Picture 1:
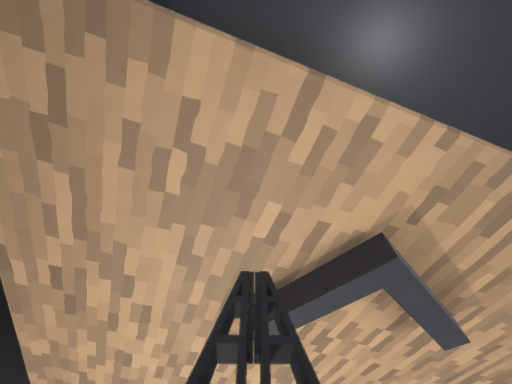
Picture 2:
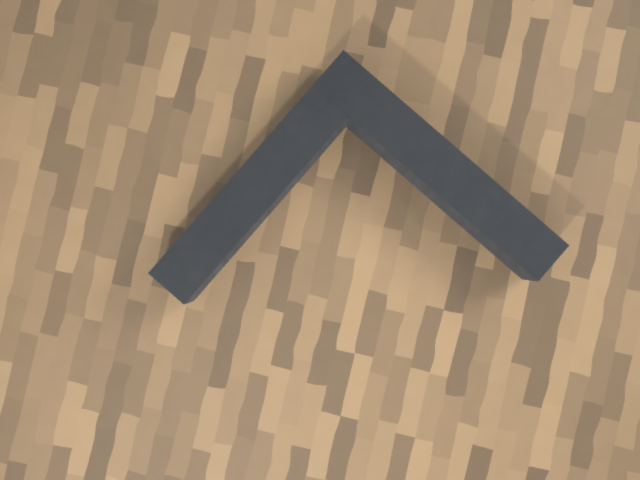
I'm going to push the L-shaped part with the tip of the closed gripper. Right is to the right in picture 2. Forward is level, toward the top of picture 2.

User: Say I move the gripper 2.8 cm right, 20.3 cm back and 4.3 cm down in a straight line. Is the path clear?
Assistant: Yes
